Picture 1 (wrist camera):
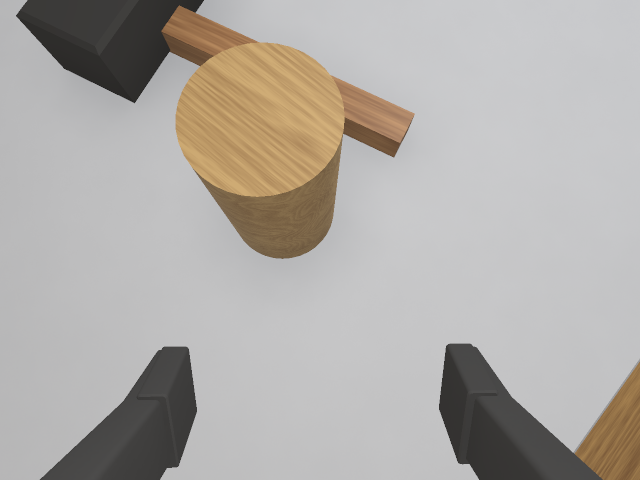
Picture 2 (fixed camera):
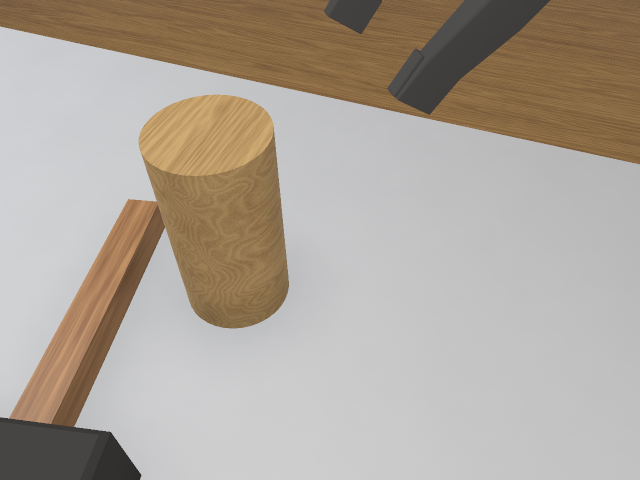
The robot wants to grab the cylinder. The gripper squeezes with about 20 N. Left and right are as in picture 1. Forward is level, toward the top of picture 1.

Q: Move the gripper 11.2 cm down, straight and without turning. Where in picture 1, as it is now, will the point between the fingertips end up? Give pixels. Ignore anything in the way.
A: [317, 364]

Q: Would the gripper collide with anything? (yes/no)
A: no

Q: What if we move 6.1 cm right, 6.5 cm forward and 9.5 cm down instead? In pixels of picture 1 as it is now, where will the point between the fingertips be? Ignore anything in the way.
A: [428, 243]

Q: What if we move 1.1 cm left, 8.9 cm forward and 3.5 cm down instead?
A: [292, 160]

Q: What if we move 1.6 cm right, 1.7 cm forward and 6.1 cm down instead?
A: [352, 331]

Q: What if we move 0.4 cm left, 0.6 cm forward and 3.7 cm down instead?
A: [306, 355]

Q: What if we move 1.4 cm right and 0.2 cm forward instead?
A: [361, 371]

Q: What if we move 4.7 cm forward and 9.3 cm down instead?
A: [317, 275]

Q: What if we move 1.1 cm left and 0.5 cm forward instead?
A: [283, 362]
